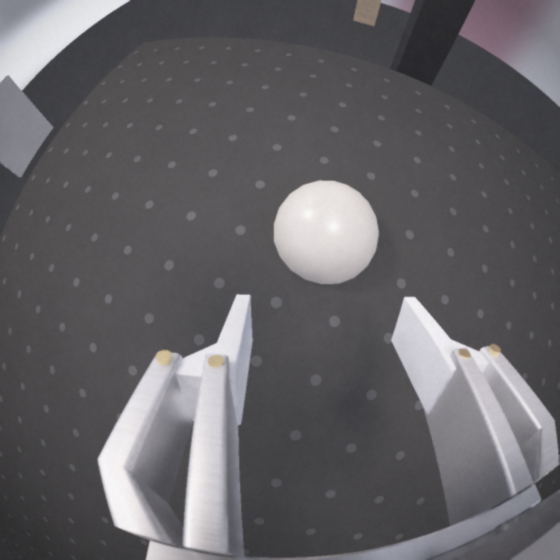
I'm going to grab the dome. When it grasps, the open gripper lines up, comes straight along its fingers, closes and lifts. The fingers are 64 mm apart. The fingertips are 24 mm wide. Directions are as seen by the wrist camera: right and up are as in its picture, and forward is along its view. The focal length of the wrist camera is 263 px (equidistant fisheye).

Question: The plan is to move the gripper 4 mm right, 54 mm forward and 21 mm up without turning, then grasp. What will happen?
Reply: A finger catches its edge, and pushes it aside.

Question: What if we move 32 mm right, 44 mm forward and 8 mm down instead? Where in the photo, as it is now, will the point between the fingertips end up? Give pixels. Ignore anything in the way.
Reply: (366, 321)

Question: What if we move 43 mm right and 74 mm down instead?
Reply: (400, 452)

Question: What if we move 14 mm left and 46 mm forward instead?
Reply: (291, 309)

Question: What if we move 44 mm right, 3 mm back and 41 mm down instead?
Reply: (415, 401)

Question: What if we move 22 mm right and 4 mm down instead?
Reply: (376, 329)

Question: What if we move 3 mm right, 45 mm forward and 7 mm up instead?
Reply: (320, 297)

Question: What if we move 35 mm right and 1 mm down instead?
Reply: (403, 320)
